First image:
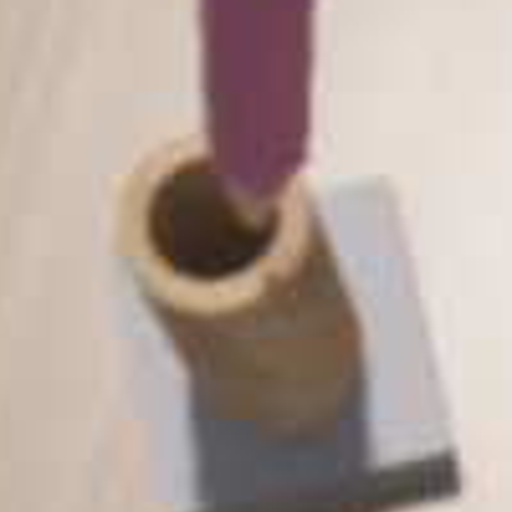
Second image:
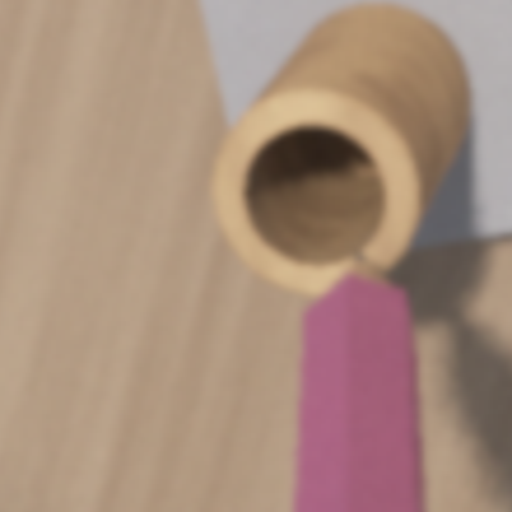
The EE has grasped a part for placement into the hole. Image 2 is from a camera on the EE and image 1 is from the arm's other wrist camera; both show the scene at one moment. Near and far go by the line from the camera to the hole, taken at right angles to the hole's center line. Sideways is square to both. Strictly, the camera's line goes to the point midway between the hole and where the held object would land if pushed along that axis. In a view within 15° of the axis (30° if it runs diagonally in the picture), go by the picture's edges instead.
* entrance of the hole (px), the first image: (212, 217)
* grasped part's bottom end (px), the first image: (255, 231)
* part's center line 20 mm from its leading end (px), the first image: (255, 134)
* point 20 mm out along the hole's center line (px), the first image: (167, 123)
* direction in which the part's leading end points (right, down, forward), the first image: [0.00, 0.31, 0.95]
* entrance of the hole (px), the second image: (314, 195)
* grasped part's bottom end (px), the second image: (360, 259)
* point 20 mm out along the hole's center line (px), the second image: (266, 269)
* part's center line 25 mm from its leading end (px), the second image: (360, 361)
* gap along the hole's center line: 5.0 mm
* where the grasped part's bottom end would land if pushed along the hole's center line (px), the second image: (370, 241)
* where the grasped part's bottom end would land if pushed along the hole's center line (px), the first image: (265, 254)
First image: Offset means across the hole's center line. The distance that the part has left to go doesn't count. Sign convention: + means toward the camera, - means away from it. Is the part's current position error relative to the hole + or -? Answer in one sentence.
The error is +.
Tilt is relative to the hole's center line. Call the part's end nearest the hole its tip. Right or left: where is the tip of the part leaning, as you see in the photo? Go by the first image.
left
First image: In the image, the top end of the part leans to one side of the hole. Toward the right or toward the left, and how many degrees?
Toward the right, 8.4°
